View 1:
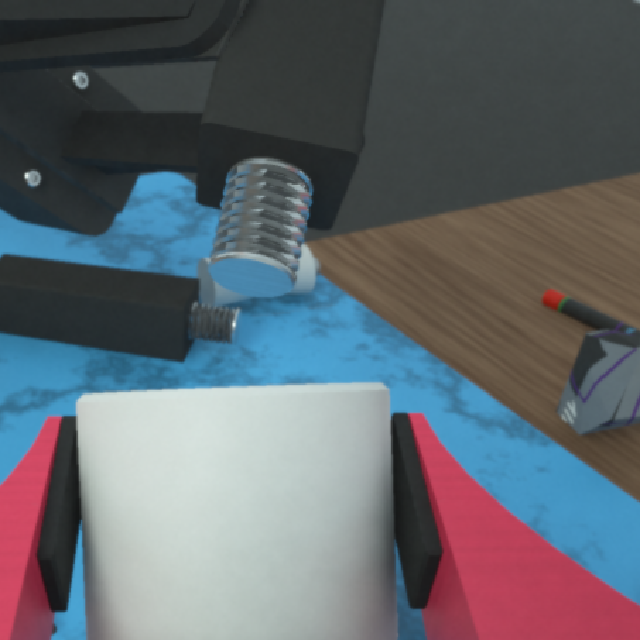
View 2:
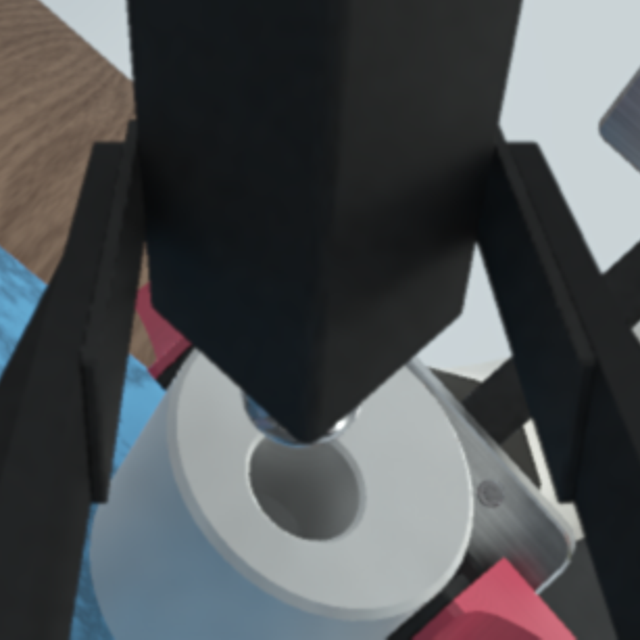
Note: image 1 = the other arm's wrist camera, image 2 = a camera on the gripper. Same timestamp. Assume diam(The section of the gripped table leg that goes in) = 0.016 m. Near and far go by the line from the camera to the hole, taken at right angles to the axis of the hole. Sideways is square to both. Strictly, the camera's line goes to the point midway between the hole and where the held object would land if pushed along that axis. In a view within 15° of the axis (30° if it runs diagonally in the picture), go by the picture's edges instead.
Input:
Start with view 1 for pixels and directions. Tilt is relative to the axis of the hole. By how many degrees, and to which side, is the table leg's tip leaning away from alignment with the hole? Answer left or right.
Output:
13 degrees, left
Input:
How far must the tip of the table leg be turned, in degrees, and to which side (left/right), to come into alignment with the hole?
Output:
13 degrees, right
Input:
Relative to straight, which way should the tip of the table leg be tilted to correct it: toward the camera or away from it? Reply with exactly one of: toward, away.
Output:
away
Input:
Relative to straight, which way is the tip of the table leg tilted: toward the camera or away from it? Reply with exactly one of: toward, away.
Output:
toward
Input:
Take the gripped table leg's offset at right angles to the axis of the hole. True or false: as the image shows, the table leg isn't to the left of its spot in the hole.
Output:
True
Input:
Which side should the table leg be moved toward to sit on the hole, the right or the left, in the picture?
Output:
left
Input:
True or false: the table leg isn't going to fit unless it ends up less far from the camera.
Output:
True
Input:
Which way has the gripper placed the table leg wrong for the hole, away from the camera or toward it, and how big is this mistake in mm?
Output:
Away from the camera, 6.9 mm.
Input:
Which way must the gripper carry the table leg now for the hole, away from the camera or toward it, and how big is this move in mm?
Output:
Toward the camera, 6.9 mm.
